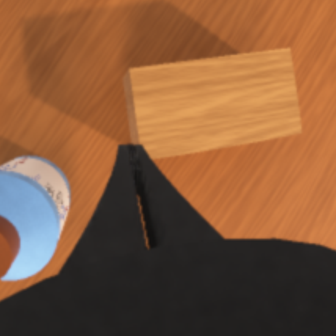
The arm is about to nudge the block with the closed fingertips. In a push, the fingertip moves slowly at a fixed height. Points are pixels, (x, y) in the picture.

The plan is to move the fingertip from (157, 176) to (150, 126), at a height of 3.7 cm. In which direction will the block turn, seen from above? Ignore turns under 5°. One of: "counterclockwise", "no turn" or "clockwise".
clockwise
